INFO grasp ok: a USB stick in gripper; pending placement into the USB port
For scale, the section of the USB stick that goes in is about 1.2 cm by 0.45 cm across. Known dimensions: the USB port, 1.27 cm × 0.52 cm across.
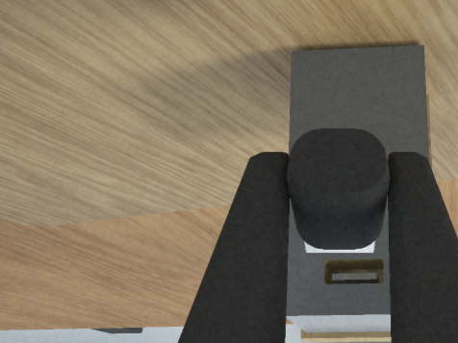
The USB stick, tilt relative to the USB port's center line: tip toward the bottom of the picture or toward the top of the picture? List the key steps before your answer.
Tip at [340, 240]
30 mm back along its center line: [338, 181]
If it were straight, that would be at [318, 194]
The difference has a component of 12.5 px toward the top of the picture
At about 6.86 px/mm, that's 12.5 / 6.86 = 1.8 mm
Its rear end leans asin(1.8 / 30) = 3° that way, so its tip points toward the bottom of the picture
=> Down

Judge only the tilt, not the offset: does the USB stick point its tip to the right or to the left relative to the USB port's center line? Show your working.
Tip at [340, 240]
30 mm back along its center line: [338, 181]
If it were straight, that would be at [318, 194]
The difference has a component of 19.6 px to the right
At about 7.08 px/mm, that's 19.6 / 7.08 = 2.8 mm
Its rear end leans asin(2.8 / 30) = 5° that way, so its tip points to the left
=> Left

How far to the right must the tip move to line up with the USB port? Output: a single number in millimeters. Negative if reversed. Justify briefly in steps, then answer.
Tip at [340, 240], USB port at [353, 271]
Gap along the axis ≈ 30.2 mm
Pushed straight in, it lands at [354, 271]
Its miss has a component of 0.4 px to the right
Scale that way ≈ 4.66 px/mm
Offset = 0.4 / 4.66 = 0.1 mm
=> -0.1
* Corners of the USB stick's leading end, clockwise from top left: [306, 228], [373, 228], [374, 253], [305, 253]
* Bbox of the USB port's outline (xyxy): [324, 258, 383, 284]
